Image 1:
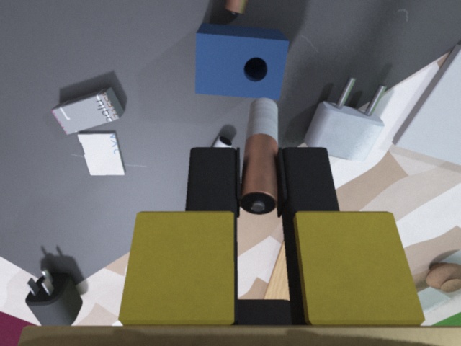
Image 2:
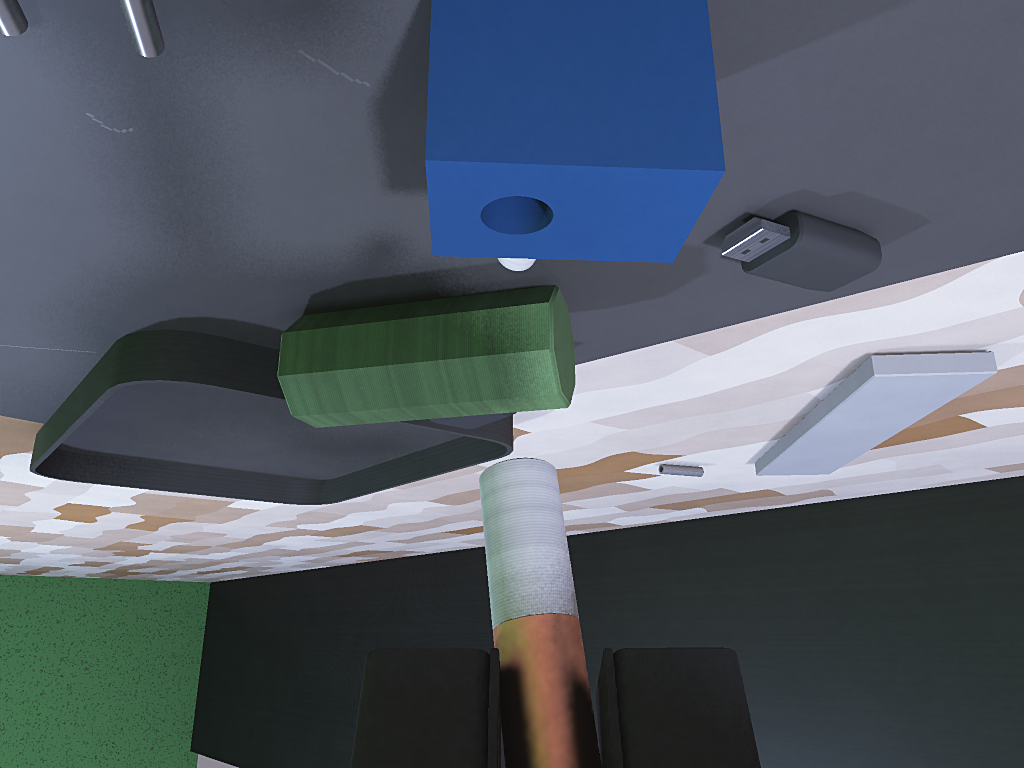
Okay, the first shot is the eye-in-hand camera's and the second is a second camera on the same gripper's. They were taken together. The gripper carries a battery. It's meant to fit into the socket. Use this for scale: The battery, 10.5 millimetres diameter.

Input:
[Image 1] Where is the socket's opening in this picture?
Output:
[255, 69]

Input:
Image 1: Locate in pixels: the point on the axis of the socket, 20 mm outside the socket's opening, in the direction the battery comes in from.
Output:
[258, 82]

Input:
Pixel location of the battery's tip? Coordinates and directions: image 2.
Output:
[517, 473]

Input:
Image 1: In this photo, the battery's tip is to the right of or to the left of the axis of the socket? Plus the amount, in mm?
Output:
0.9 mm left

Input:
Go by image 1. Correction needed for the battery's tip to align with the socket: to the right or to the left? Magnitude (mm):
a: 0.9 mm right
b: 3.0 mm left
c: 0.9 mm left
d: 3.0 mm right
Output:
a

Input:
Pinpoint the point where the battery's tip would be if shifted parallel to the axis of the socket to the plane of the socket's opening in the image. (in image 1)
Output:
[255, 77]

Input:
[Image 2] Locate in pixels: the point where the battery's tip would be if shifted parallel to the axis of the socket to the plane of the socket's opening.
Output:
[516, 204]

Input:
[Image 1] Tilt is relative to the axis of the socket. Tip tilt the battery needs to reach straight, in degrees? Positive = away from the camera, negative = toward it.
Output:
+11°

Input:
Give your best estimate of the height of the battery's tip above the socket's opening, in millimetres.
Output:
41.6

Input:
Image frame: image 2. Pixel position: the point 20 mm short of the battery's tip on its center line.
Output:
[535, 623]

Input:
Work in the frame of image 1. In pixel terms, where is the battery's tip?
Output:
[263, 109]

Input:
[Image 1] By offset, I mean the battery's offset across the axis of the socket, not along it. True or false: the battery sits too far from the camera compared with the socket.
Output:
True

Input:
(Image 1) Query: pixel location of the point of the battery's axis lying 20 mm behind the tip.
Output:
[261, 145]

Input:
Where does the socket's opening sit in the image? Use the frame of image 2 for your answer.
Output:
[516, 216]

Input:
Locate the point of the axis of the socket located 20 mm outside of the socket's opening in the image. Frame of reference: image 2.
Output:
[517, 334]
